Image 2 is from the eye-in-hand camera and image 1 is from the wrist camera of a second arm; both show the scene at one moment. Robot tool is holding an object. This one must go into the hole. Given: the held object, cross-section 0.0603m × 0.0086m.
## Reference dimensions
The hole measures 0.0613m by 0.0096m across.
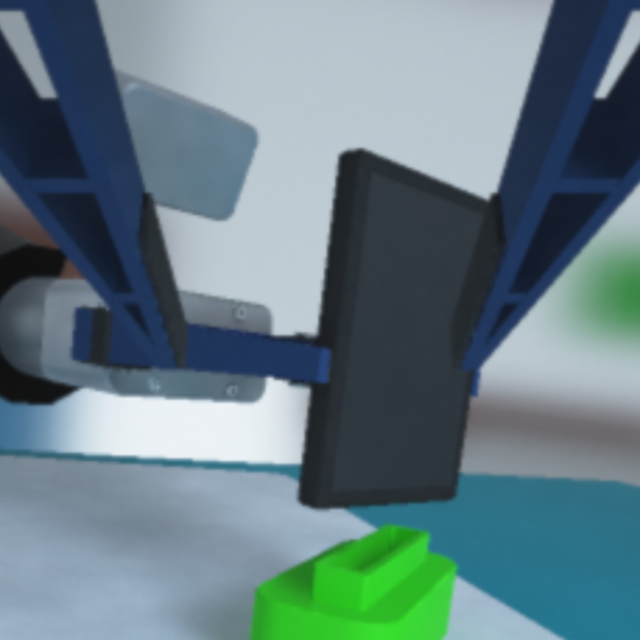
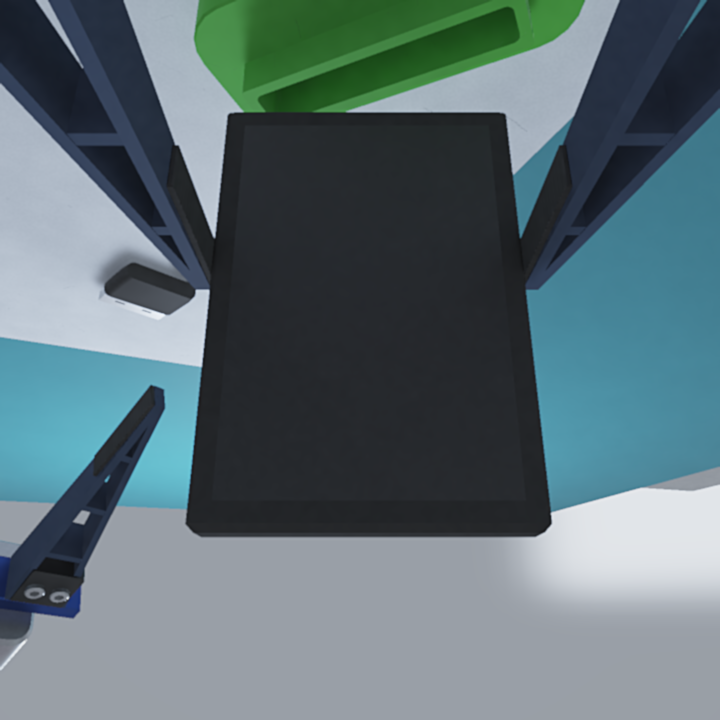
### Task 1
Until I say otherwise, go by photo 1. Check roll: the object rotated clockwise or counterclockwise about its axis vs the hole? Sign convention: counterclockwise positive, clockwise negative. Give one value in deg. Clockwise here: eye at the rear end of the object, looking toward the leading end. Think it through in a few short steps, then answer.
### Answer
Across its leading end, its midline runs from [374, 500] to [390, 505]
Matched to the hole, that would run from [372, 500] to [392, 504]
So it's rolled about 24° clockwise
=> -24
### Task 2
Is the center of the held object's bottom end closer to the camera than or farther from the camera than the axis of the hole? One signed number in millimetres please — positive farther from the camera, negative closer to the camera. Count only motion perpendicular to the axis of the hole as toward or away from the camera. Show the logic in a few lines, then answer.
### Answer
Photo 1: leading end at [382, 502], hole at [379, 545]
Photo 2: leading end at [366, 122], hole at [381, 70]
Let g be the gap along the axis, d the offset away from photo 1's camera, and s the offset to the right in photo 1
s ≈ -0.8 mm
In photo 1 it looks 12.1 mm out along the axis: 0.97 g + 0.23 d = 12.1
In photo 2 it looks -3.5 mm across the axis (right is positive): 0.8 d + 0.6 s = -3.5
Solving: g = 13.4 mm, d = -3.8 mm
=> -3.8
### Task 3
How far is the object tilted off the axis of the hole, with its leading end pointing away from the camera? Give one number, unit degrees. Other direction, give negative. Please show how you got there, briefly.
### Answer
If it were straight, the object would be seen about 80° from end-on
It's seen about 80° from end-on
Its rear end leans 80 - 80 = 0°
=> 0
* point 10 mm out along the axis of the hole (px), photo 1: [383, 512]
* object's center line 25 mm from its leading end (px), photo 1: [394, 414]
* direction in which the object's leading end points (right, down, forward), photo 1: [-0.12, 0.98, 0.13]
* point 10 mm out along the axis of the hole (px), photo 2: [381, 104]
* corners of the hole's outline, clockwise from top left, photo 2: [254, 97], [512, 4], [521, 40], [275, 124]
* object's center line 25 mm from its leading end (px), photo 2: [367, 216]
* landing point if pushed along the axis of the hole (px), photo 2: [366, 76]
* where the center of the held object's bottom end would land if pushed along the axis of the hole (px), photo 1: [376, 548]
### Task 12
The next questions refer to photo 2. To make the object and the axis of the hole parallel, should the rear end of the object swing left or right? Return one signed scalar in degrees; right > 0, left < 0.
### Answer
0
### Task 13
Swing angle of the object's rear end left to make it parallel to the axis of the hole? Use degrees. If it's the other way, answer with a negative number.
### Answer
0
